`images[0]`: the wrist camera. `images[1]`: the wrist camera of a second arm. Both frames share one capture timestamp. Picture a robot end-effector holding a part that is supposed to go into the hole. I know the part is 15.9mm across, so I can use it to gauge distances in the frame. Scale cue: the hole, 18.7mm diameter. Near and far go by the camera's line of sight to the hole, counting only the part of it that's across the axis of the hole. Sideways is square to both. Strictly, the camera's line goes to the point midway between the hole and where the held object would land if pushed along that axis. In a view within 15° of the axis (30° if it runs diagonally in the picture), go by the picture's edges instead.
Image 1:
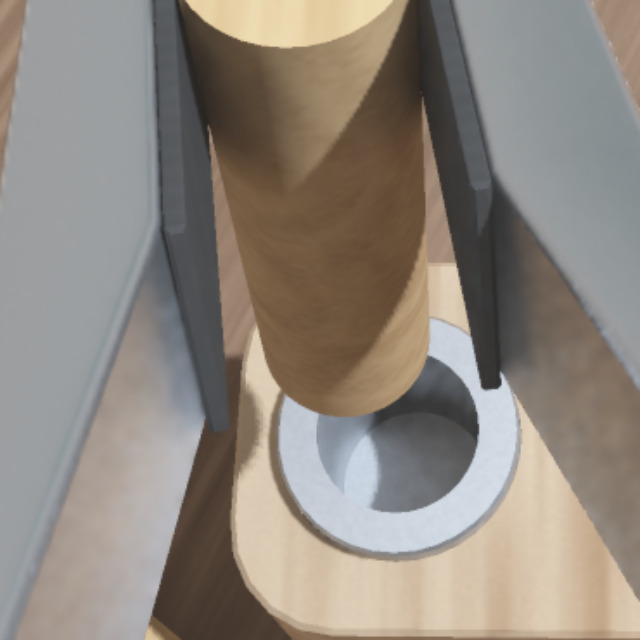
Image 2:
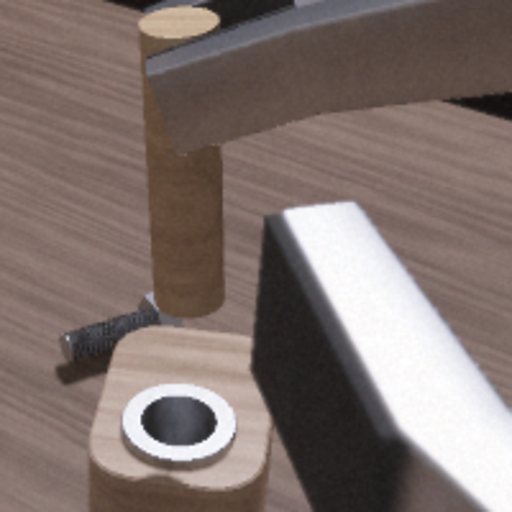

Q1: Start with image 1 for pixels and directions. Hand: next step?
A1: Swing the part's back end 5° left and 3° towards the camera, pivoting on its lower end. Move the part 0.0016 m right. Then push it straight in.
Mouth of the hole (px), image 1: (397, 429)
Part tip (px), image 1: (346, 336)
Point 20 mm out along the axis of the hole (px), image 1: (379, 378)
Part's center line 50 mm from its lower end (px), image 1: (310, 70)
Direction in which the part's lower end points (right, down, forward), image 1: [0.01, 0.55, 0.83]
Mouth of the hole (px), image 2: (178, 420)
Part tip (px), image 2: (189, 298)
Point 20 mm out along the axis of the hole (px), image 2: (181, 358)
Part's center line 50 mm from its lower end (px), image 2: (181, 97)
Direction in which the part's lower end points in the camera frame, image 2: [0.12, 0.82, 0.56]
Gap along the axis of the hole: 0.0388 m
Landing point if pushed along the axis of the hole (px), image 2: (184, 424)
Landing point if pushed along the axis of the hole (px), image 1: (386, 442)

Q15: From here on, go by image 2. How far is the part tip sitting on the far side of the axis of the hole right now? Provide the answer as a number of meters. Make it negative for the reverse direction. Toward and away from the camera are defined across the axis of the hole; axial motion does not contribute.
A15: -0.0013

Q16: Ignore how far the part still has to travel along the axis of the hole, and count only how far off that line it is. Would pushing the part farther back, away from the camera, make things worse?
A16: No
